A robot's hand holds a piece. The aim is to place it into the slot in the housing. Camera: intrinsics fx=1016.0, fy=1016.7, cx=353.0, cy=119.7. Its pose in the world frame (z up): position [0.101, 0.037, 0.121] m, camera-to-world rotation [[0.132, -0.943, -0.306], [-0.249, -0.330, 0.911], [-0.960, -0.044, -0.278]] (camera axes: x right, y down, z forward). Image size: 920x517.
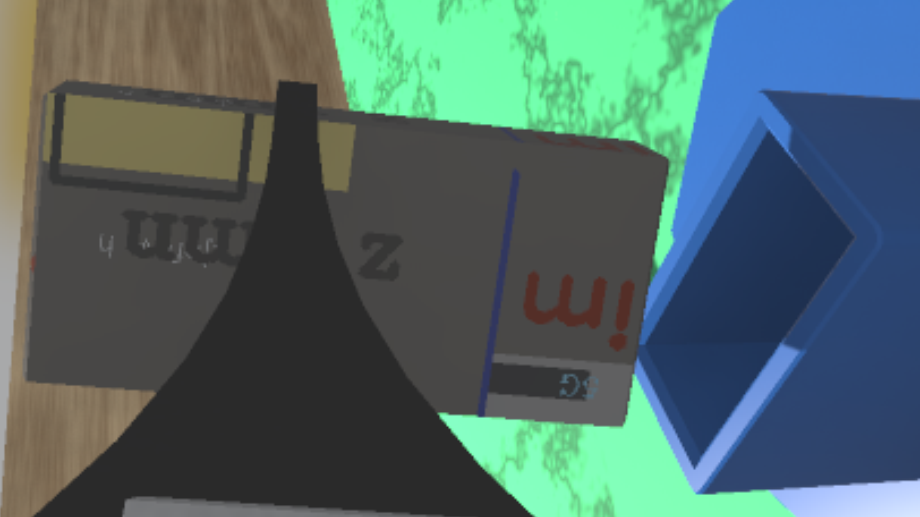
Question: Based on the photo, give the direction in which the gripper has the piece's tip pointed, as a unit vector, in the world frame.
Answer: [0.00, -0.19, -0.98]

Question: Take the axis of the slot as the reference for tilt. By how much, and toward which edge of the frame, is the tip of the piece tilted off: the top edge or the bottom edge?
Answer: 5.2° toward the bottom edge

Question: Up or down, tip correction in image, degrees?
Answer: Up 5.2°

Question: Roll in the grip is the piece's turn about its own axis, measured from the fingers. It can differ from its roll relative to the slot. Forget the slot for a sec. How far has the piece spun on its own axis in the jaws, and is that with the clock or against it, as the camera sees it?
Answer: 28.7 degrees against the clock

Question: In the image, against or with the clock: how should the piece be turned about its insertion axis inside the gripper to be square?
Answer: with the clock

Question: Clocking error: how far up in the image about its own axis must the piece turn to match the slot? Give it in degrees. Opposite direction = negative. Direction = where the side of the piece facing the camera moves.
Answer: -28.5

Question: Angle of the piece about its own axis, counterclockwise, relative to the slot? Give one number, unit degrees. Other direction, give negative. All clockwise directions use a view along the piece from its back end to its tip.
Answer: 28.5

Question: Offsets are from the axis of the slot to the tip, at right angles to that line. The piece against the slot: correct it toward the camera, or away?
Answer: away

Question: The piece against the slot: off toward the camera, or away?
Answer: toward the camera

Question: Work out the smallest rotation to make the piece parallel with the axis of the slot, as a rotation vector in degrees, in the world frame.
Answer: [11, 0, 0]

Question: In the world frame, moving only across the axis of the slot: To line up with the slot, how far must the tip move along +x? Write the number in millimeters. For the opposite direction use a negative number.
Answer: -2.9

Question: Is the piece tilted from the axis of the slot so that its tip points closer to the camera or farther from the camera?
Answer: closer

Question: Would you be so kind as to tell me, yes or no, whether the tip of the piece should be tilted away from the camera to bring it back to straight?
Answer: Yes

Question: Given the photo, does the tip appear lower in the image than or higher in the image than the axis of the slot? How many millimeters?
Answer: higher, 2.2 mm

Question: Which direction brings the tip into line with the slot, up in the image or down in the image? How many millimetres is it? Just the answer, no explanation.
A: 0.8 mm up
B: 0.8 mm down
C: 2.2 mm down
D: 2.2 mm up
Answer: C
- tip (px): (633, 281)
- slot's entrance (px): (725, 299)
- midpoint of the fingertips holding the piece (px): (279, 207)
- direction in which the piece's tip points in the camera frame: [0.99, 0.10, 0.10]

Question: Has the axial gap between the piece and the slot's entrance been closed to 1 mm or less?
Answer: no
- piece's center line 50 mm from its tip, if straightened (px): (225, 281)
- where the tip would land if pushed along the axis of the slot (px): (735, 281)
